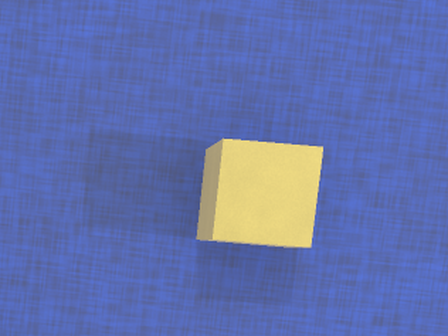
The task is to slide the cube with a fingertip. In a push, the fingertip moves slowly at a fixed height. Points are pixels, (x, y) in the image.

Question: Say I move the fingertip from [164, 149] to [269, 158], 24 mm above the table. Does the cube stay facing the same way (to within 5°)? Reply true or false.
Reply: false
